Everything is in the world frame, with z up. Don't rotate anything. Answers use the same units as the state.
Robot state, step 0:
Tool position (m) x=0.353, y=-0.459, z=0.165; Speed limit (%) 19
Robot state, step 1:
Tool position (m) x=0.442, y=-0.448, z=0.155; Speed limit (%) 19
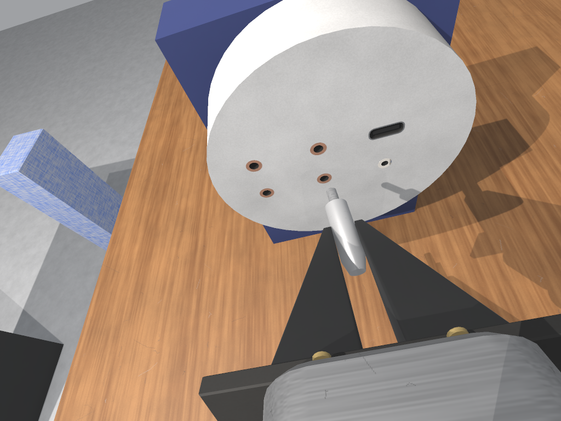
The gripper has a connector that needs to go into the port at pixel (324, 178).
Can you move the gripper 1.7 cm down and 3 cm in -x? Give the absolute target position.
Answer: x=0.412, y=-0.448, z=0.138
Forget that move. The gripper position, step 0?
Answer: x=0.353, y=-0.459, z=0.165
